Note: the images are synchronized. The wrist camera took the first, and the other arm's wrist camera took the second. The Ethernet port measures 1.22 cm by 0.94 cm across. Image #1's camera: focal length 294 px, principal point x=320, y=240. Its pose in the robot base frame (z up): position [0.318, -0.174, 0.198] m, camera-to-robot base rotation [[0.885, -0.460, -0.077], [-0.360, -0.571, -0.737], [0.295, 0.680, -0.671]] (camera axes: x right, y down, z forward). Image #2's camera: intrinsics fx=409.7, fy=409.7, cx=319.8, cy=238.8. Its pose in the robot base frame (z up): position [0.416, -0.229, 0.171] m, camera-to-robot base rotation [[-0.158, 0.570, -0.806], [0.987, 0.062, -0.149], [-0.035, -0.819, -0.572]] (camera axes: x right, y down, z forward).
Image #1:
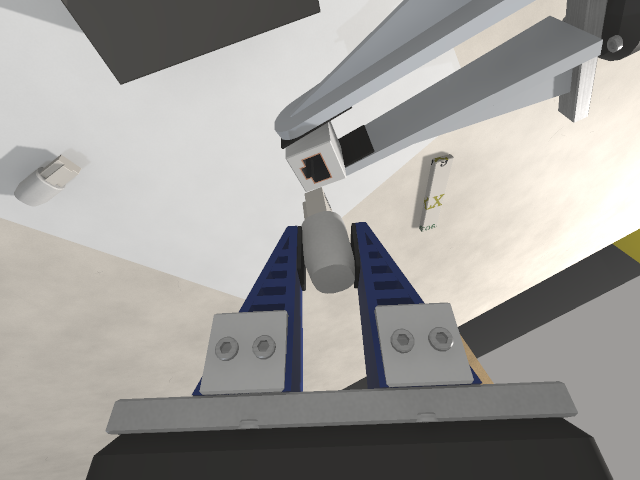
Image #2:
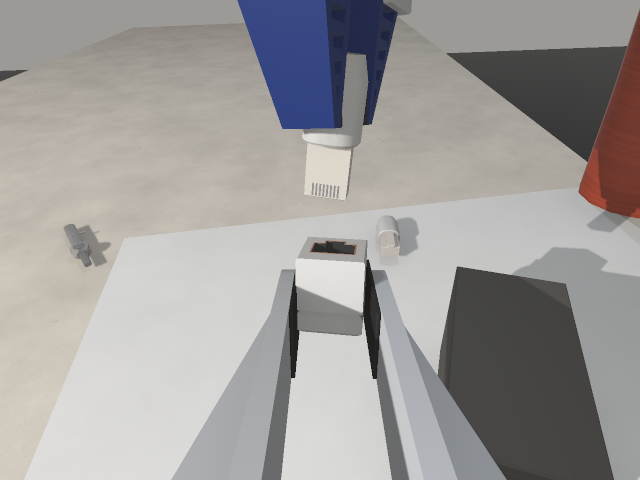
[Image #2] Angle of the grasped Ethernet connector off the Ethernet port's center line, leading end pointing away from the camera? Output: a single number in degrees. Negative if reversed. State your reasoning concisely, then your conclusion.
If it were straight, the grasped Ethernet connector would be seen about 76° from end-on
It's seen about 70° from end-on
Its rear end leans 76 - 70 = 6° toward the camera, so its leading end points away from the camera
=> 6
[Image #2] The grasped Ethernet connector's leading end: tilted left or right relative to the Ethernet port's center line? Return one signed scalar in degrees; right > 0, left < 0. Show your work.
Leading end at x=326, y=194
10 mm back along its center line: x=329, y=159
If it were straight, that would be at x=327, y=158
The difference has a component of 2.8 px right
At about 3.67 px/mm, that's 2.8 / 3.67 = 0.8 mm
Its rear end leans asin(0.8 / 10) = 5° that way, so its leading end points left
=> -5
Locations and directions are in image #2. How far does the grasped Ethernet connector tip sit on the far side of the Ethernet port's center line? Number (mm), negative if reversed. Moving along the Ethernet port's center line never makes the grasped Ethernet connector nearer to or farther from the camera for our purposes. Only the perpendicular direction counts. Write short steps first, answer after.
Image #2: leading end at x=326, y=194, Ethernet port at x=333, y=248
Image #1: leading end at x=318, y=201, Ethernet port at x=317, y=168
Let g be the gap along the axis, d the offset away from image #2's camera, and s the offset to the right in image #2
s ≈ -2.3 mm
In image #2 it looks 15.2 mm out along the axis: 0.93 g + 0.37 d = 15.2
In image #1 it looks -0.5 mm across the axis (right is positive): -0.9 d - 0.43 s = -0.5
Solving: g = 15.7 mm, d = 1.7 mm
=> 1.7
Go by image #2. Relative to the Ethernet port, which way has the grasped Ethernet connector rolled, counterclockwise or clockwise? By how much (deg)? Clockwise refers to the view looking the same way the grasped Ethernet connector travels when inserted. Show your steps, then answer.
Across its leading end, its midline runs from x=306, y=191 to x=346, y=197
Matched to the Ethernet port, that would run from x=306, y=191 to x=347, y=197
So it's rolled about 2° clockwise
=> Clockwise, 2 degrees
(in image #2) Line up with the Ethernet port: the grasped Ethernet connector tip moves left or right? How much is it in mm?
Right, 2.3 mm
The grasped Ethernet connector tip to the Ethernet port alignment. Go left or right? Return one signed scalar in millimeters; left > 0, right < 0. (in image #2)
-2.3
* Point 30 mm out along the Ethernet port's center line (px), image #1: x=322, y=225
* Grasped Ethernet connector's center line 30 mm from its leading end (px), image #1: x=330, y=262
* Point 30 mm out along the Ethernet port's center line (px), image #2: x=335, y=143
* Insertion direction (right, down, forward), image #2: [-0.01, 0.94, 0.35]
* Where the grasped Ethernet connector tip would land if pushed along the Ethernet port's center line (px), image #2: x=326, y=246
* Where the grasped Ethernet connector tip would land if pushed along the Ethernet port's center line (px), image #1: x=316, y=174
